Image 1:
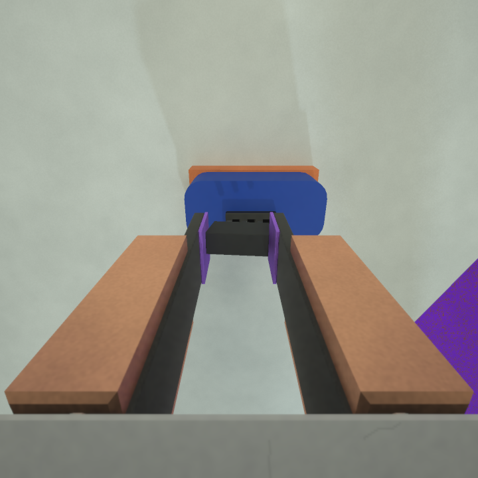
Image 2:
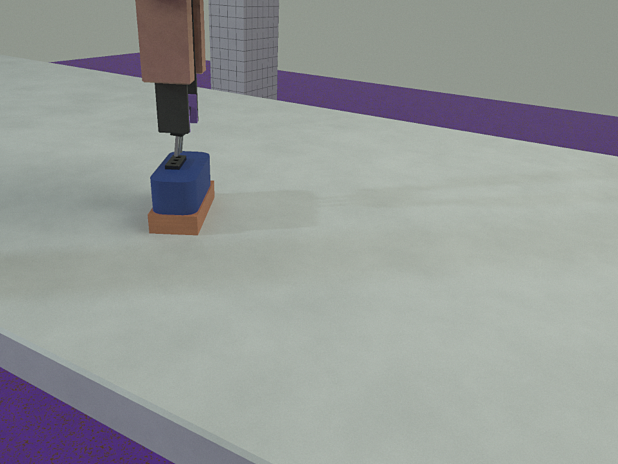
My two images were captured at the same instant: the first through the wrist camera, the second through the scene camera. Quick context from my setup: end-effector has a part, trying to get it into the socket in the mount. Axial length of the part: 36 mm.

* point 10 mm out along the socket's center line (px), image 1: [251, 229]
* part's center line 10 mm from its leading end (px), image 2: [179, 141]
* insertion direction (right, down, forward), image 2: [-0.05, 0.90, 0.43]
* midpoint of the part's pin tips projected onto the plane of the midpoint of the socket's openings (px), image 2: [178, 158]

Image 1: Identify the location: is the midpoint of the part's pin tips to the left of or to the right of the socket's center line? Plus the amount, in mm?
left, 3 mm

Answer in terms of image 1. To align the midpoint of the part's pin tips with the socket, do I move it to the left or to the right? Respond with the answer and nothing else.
right
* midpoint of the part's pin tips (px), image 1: [244, 223]
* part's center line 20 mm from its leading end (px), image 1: [240, 233]
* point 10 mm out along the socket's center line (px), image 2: [175, 147]

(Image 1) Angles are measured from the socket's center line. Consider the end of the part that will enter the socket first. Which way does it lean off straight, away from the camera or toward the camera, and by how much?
Away from the camera, 7°

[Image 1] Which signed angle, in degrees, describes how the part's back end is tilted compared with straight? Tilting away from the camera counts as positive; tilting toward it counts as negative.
-7°
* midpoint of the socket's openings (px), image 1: [251, 223]
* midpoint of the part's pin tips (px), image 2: [178, 154]
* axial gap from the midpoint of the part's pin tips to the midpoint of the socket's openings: 4 mm

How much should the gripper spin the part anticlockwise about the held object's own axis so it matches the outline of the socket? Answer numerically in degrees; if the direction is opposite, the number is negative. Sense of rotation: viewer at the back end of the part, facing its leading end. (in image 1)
0

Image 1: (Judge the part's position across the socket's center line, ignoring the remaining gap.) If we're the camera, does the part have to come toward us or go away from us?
away from us

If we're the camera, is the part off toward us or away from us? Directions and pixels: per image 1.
toward us
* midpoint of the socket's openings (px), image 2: [175, 160]
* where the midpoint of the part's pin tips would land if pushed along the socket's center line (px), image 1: [244, 220]

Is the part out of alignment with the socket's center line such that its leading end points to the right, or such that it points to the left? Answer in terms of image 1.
right

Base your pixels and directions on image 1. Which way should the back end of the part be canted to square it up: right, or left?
It should be canted right.

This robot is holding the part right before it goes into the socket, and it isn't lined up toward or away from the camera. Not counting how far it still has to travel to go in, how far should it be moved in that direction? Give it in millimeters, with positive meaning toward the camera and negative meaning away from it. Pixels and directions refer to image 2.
+3 mm
